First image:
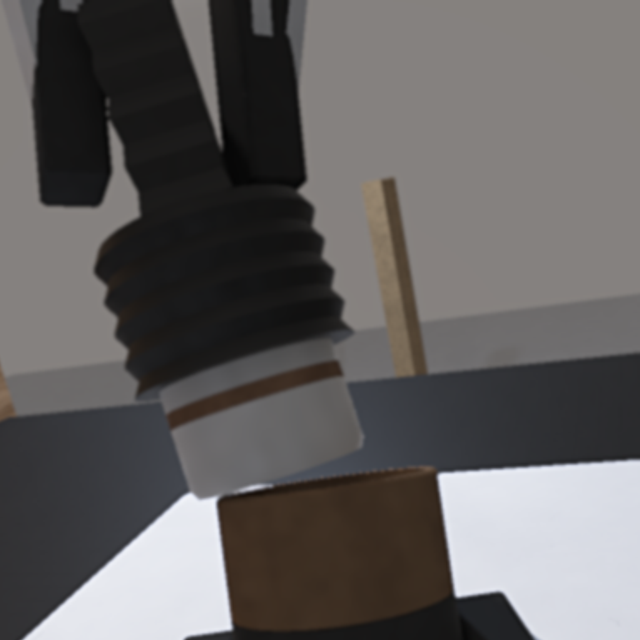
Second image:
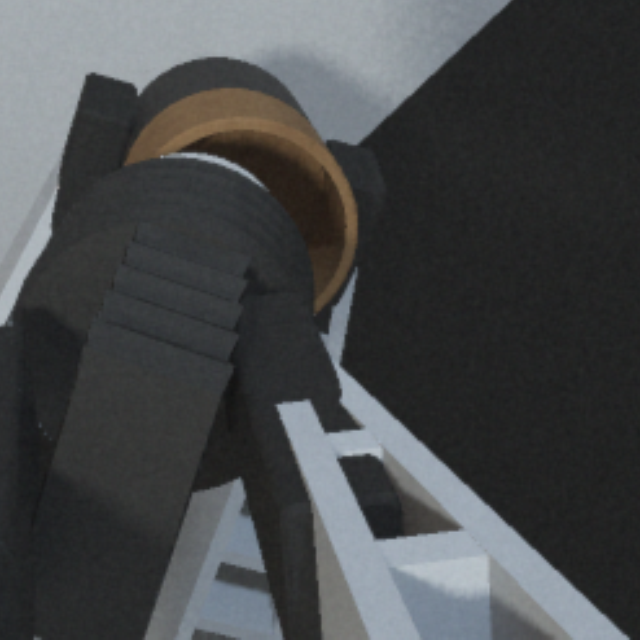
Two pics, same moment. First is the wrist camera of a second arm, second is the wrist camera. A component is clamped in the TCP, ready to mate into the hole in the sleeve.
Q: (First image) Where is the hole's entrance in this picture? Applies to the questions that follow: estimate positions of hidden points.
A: [326, 482]
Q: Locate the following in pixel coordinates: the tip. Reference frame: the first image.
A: [280, 472]
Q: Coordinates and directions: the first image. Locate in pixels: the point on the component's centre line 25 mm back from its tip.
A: [222, 292]
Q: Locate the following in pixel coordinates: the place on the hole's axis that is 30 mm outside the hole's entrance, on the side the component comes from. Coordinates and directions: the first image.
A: [296, 263]
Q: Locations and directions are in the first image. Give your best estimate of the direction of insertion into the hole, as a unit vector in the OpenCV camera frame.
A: [0.14, 0.99, -0.05]
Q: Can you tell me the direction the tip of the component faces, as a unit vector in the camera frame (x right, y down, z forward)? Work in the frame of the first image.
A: [0.31, 0.95, -0.02]
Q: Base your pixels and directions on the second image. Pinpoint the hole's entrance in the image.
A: [240, 232]
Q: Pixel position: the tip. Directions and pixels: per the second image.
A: [193, 242]
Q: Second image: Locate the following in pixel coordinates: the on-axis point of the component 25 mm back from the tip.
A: [167, 323]
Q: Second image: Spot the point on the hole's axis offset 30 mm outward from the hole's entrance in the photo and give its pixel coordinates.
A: [273, 337]
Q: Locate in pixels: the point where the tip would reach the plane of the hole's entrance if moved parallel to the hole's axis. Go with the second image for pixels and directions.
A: [191, 236]
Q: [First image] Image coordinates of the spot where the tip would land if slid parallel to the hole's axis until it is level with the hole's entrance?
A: [282, 489]
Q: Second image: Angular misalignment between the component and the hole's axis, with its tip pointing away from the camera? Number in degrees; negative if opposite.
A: 4
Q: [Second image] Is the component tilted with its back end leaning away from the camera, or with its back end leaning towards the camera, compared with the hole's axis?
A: Towards
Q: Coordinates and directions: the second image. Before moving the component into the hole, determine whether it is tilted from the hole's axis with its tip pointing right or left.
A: Right
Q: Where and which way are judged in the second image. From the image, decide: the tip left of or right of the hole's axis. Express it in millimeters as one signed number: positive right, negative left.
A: -6.1
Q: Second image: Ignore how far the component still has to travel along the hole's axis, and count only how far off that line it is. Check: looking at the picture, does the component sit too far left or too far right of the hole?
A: Too far left
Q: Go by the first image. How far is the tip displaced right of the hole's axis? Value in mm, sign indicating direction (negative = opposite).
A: -5.8
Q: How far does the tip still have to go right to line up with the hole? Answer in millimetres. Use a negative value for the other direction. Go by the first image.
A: 5.8
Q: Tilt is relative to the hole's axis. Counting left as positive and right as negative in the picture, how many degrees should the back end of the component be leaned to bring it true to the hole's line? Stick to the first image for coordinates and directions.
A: -10°
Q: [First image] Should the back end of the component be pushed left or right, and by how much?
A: Right, 10°
